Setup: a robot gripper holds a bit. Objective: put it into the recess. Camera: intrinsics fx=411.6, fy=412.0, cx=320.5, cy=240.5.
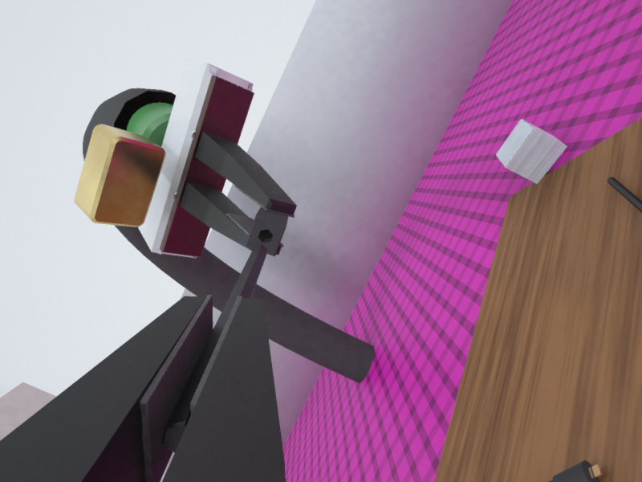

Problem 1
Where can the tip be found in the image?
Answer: [260, 251]

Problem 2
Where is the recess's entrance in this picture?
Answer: [265, 236]

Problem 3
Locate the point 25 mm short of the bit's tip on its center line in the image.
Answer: [249, 277]

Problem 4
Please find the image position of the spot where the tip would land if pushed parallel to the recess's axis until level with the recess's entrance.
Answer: [264, 241]

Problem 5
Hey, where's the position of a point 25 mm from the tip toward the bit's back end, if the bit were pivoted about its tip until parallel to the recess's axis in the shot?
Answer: [250, 276]

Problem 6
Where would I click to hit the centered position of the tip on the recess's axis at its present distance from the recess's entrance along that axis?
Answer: [261, 245]

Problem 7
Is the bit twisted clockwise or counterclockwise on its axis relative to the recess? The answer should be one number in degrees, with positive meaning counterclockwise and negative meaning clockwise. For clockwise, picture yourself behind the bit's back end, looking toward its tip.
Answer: 4

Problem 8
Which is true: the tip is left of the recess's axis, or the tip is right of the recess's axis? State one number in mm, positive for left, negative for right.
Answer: 0.6

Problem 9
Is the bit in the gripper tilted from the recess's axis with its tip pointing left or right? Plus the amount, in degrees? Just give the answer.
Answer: 1° right
